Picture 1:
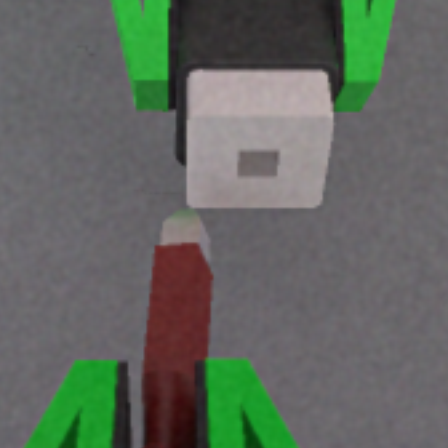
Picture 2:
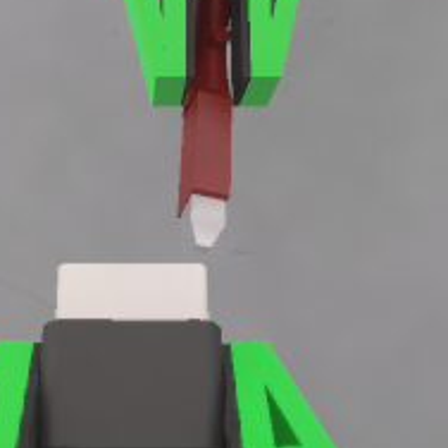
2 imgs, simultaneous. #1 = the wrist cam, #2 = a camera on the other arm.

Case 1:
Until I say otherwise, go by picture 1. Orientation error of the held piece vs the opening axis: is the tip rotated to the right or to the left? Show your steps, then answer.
Tip at (188, 213)
30 mm back along its center line: (170, 437)
If it were straight, that would be at (189, 429)
The difference has a component of 20.3 px to the left
At about 9.45 px/mm, that's 20.3 / 9.45 = 2.1 mm
Its tail end leans asin(2.1 / 30) = 4° that way, so its tip points to the right
Answer: right

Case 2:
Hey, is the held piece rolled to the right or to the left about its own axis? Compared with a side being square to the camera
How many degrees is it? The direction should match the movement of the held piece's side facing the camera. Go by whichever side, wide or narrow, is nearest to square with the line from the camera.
17 degrees left

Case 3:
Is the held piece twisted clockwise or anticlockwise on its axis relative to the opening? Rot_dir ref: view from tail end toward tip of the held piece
anticlockwise

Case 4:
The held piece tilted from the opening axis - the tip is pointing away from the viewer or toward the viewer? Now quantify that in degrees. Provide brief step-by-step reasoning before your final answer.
If it were straight, the held piece would be seen about 51° from end-on
It's seen about 55° from end-on
Its tail end leans 55 - 51 = 4° away from the viewer, so its tip points toward the viewer
Answer: 4 degrees toward

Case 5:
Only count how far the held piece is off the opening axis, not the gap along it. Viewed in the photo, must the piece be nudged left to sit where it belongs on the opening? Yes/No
No

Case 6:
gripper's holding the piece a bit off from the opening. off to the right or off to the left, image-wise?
to the left
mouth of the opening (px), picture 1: (257, 164)
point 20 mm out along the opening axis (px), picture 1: (266, 293)
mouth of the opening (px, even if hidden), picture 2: (133, 296)
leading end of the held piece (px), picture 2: (201, 249)
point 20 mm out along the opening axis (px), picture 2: (134, 166)
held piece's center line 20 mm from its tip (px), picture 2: (206, 133)
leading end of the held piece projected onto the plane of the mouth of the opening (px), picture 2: (203, 299)
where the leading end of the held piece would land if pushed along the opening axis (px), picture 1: (187, 168)
